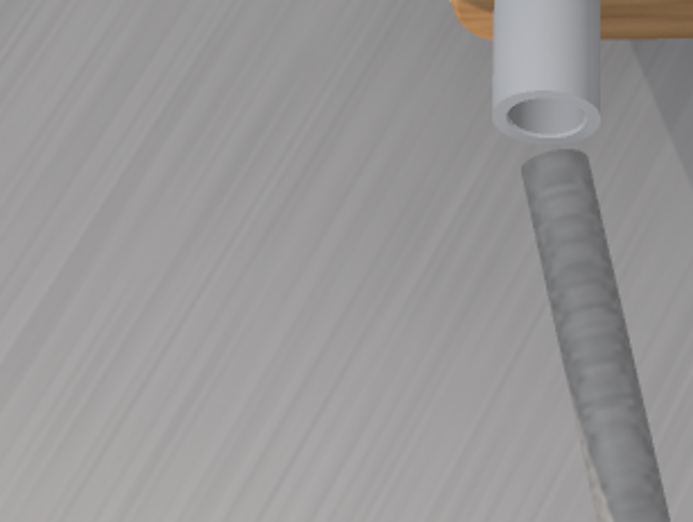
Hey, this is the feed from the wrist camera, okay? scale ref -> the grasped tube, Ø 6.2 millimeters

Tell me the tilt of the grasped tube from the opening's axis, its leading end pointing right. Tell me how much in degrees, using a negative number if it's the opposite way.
-11.9
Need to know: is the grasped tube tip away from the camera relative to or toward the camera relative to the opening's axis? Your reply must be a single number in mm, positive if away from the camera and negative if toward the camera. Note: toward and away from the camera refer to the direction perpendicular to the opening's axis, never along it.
2.5
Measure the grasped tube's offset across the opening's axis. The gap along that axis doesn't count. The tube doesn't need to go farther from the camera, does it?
No, it doesn't.
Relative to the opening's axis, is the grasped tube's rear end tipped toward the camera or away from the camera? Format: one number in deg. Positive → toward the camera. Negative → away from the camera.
-3.1
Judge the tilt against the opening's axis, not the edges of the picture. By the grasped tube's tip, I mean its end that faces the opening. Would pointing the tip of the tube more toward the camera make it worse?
Yes
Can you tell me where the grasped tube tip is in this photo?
[554, 164]
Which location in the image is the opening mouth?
[546, 118]
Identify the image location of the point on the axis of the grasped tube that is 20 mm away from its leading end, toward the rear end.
[600, 371]
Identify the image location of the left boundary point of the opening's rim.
[509, 117]
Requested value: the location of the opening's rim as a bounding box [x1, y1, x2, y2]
[509, 99, 583, 136]
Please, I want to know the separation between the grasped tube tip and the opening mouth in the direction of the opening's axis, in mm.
3.3 mm
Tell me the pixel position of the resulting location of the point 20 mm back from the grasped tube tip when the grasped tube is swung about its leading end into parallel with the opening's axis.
[553, 371]
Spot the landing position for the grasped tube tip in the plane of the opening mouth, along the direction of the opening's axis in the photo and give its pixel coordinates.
[554, 132]
